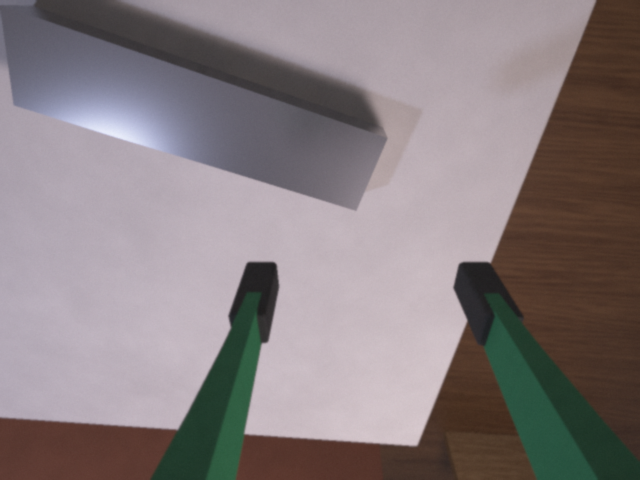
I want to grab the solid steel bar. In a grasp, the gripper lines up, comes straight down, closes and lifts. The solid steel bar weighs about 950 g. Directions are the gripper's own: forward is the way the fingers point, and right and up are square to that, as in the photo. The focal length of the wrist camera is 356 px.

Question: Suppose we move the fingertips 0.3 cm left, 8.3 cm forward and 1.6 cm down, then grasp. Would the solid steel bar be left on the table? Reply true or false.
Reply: true

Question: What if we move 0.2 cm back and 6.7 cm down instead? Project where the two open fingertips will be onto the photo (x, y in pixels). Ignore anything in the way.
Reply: (291, 407) and (426, 409)

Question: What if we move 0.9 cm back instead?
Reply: (274, 294) and (464, 295)

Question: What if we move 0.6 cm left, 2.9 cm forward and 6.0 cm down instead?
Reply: (284, 337) and (401, 338)

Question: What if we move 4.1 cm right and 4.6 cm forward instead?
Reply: (390, 207) and (524, 206)
